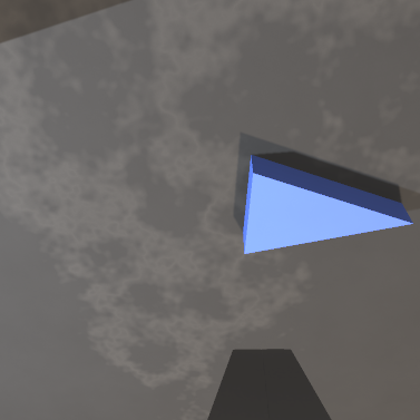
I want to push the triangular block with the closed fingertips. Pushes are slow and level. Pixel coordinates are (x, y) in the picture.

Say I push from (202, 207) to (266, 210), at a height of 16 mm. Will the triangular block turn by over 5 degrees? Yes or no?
No
